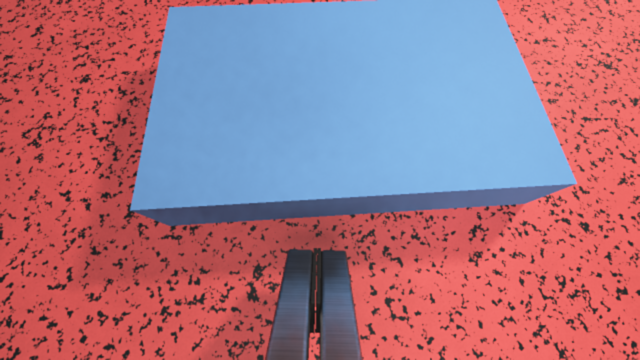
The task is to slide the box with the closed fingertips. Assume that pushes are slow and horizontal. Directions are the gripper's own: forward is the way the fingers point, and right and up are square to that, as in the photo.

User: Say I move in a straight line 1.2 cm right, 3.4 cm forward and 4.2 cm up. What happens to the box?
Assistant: It slides along with almost no turn.

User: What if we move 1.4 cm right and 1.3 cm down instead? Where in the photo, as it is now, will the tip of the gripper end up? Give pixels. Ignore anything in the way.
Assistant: (349, 288)

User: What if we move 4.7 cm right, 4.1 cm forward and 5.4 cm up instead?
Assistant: (417, 117)

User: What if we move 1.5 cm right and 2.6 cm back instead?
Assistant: (362, 311)
